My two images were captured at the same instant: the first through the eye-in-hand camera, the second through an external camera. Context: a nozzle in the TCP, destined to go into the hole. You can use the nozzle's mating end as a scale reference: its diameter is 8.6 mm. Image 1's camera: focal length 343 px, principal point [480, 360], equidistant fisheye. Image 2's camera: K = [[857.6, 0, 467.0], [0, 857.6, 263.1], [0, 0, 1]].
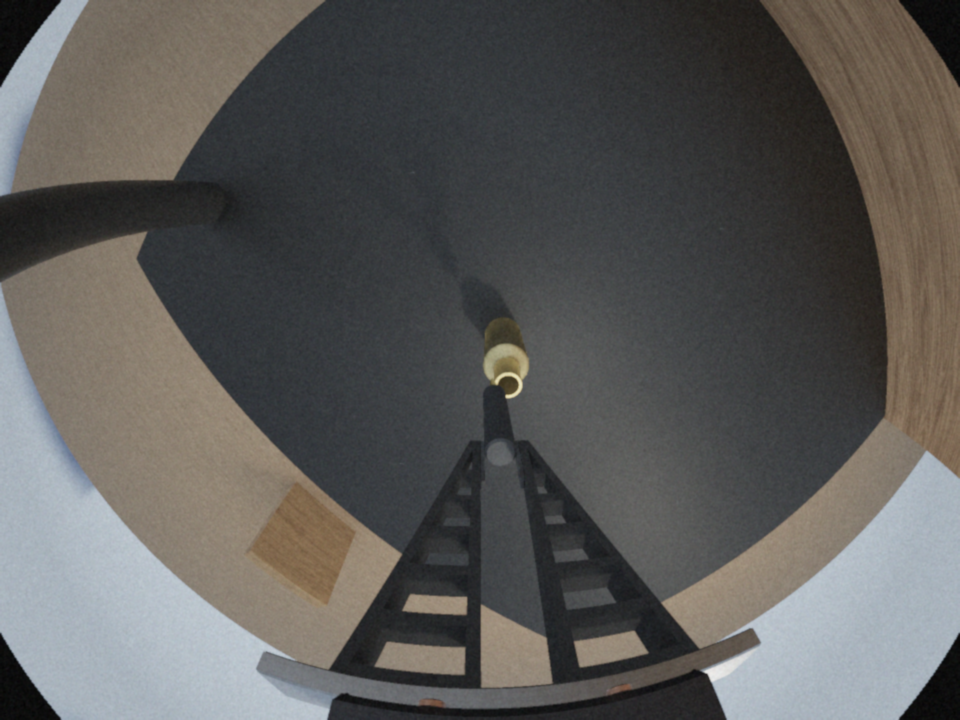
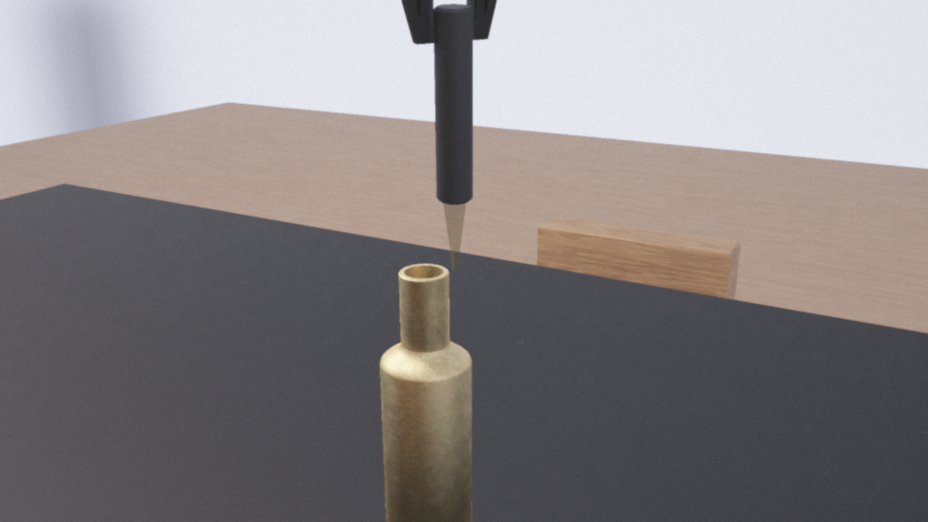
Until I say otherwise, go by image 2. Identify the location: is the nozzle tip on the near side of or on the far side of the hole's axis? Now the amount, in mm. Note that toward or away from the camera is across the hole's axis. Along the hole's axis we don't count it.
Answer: near side, 1 mm
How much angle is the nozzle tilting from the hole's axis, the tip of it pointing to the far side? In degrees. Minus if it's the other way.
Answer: 6
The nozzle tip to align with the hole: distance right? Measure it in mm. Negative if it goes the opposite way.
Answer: -12
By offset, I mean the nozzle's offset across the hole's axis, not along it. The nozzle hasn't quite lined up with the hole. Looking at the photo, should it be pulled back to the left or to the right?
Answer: It should be pulled back to the left.
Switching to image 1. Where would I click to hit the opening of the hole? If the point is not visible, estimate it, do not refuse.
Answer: [508, 385]
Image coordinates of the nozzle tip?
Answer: [492, 379]
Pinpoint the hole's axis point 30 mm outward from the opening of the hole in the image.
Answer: [510, 406]
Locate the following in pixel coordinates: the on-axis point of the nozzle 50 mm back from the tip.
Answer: [495, 408]
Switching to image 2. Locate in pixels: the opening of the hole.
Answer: [423, 271]
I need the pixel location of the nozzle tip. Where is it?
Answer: [455, 269]
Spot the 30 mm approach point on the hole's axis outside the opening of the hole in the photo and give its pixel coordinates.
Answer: [422, 196]
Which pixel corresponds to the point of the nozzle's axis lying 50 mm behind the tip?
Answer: [454, 143]
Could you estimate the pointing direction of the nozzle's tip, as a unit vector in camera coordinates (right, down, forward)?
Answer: [0.00, 0.91, 0.42]
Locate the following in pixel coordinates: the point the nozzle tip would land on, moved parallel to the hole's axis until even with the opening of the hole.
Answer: [455, 272]
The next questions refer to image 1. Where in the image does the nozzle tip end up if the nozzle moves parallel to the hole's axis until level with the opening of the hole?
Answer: [492, 378]
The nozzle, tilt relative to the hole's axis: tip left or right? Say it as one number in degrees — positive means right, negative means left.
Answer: -2
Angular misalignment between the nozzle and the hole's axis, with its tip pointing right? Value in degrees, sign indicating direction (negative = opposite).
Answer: -2
